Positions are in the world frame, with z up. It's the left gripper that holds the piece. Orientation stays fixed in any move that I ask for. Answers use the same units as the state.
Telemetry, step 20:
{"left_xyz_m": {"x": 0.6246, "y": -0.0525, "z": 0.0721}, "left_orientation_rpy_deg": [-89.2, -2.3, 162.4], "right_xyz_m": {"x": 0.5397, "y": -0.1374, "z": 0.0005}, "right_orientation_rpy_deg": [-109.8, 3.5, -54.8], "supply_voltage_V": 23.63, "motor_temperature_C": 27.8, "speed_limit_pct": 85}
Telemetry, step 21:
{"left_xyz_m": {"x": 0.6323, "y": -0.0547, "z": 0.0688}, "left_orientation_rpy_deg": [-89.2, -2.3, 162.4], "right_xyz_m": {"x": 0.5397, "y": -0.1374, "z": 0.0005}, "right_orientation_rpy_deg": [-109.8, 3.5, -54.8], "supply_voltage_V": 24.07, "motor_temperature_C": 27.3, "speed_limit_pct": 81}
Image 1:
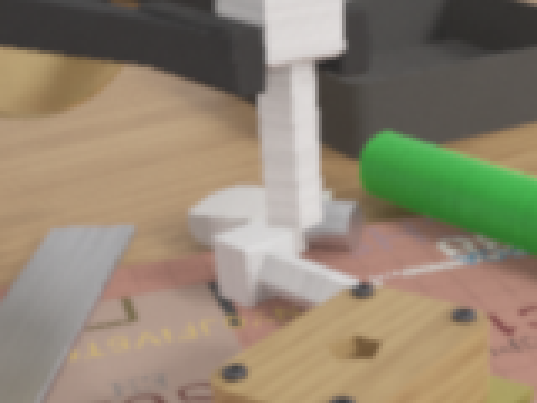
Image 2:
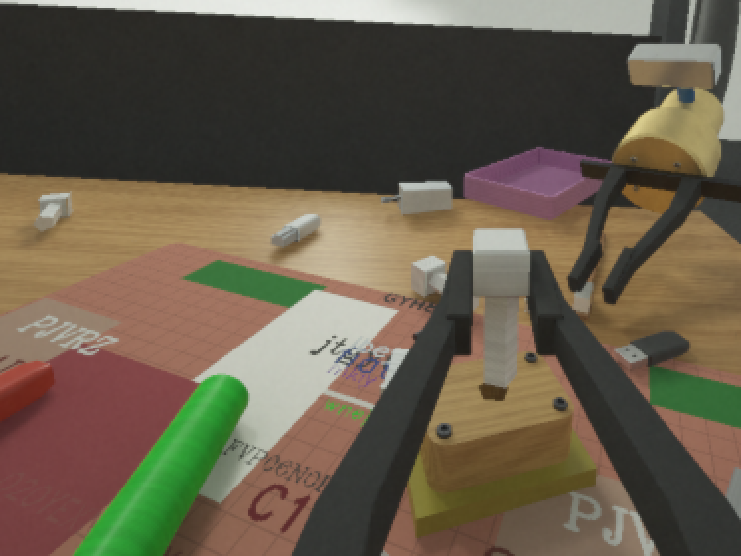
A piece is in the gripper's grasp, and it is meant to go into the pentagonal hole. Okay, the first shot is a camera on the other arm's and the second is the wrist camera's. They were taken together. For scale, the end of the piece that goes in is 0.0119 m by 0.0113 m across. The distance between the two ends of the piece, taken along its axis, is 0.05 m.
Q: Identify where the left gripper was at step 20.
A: {"x": 0.6246, "y": -0.0525, "z": 0.0721}
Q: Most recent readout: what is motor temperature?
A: 27.3 C
